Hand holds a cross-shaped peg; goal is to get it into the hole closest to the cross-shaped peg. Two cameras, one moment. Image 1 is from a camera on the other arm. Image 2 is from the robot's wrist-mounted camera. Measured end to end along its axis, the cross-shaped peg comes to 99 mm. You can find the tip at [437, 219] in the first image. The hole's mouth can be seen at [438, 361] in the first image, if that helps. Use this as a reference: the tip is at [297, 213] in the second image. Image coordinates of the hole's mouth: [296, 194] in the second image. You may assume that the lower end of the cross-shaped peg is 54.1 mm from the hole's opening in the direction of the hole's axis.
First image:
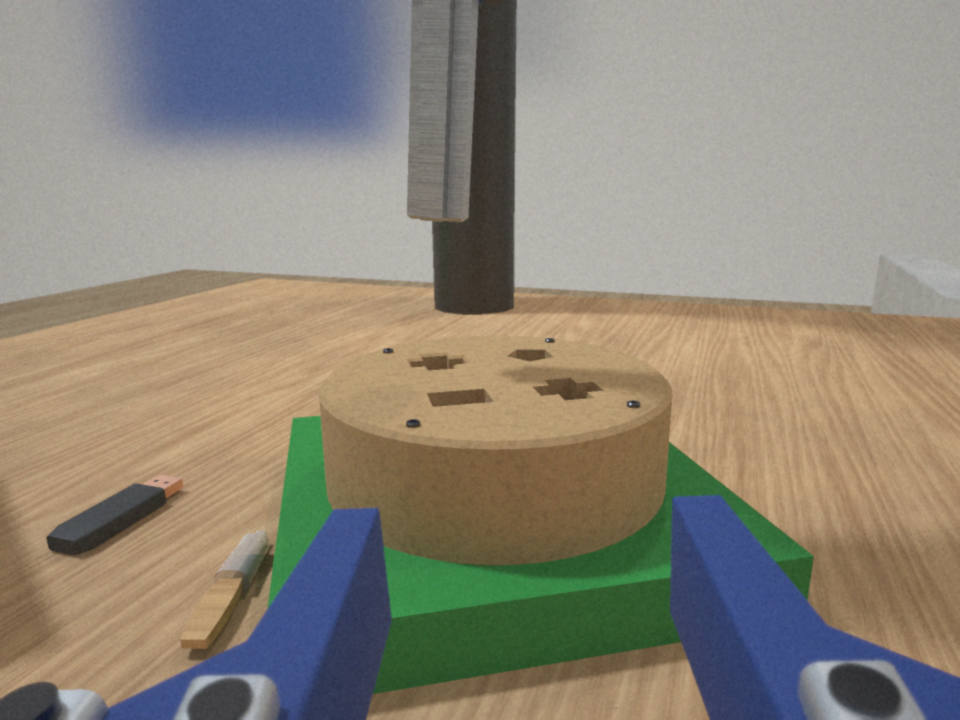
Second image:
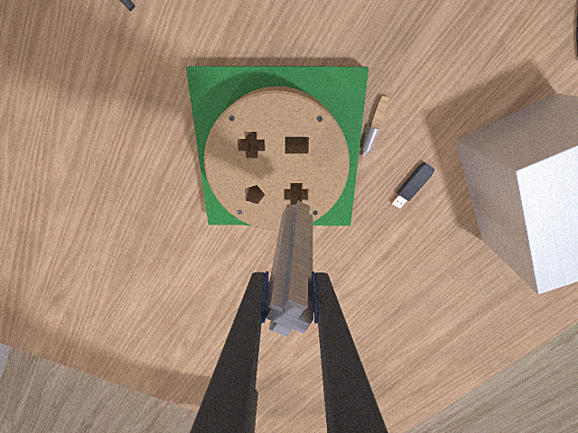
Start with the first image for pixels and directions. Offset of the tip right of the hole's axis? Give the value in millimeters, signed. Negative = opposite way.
1

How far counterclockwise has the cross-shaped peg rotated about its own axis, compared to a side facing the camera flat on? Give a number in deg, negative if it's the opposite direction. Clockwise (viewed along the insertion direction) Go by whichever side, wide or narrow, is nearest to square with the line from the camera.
-16

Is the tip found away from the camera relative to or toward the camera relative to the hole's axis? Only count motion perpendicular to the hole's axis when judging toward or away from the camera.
toward

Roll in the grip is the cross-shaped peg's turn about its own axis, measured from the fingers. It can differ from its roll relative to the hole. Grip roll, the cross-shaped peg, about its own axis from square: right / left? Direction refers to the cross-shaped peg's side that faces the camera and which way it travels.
left

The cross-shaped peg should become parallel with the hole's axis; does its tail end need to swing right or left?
left

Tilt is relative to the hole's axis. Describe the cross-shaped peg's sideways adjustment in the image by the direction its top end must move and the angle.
Left, 4°

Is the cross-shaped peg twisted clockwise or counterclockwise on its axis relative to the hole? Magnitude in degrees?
clockwise, 25 degrees
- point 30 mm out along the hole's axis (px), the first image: [436, 283]
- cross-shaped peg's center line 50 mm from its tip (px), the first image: [443, 65]
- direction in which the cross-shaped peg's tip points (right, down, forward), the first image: [-0.05, 0.96, 0.27]
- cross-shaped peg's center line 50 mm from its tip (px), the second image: [293, 254]
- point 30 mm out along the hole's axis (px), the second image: [296, 210]
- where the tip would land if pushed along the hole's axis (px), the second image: [296, 184]
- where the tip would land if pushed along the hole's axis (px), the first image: [441, 368]
